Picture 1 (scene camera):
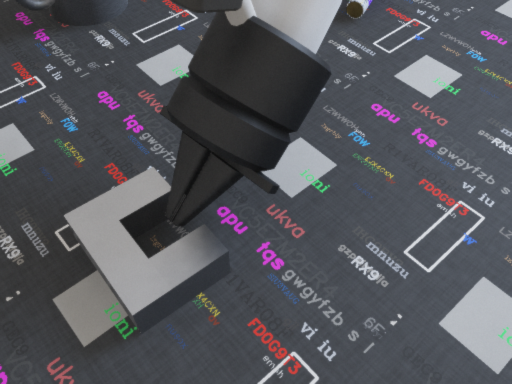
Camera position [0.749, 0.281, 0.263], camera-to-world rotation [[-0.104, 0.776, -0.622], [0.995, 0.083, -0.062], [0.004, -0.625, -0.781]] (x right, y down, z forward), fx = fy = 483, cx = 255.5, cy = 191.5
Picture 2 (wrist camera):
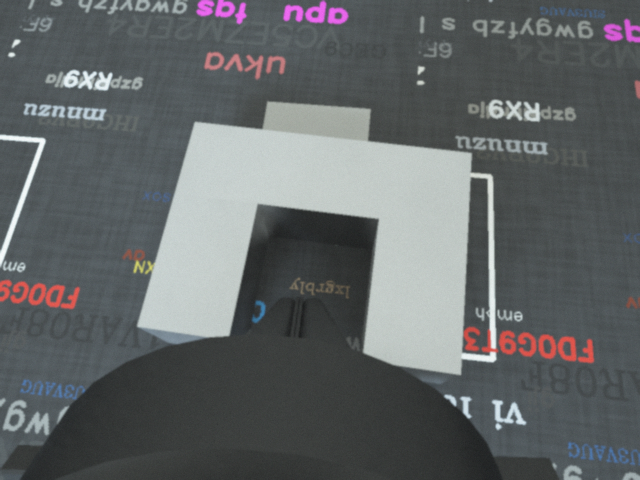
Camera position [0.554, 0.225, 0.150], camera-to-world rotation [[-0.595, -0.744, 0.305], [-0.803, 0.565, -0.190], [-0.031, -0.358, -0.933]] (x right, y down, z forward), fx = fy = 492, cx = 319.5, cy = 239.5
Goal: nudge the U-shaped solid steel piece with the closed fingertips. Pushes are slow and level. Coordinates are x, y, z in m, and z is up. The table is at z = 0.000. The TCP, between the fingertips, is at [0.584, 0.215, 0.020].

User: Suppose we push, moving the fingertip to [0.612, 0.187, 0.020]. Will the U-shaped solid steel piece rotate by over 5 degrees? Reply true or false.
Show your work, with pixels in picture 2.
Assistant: The push goes from [300, 309] to [321, 178].
In picture 2, it goes mostly up.
The center of mass is at [317, 237]. Projected to the push's height, it's at [316, 228].
The push's line passes through the center of mass.
Pushing up, through the center of mass, slides it with almost no turn.
Answer: false

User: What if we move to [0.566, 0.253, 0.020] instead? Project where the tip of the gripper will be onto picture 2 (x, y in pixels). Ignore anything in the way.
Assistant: [217, 458]

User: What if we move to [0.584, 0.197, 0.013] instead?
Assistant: [352, 277]
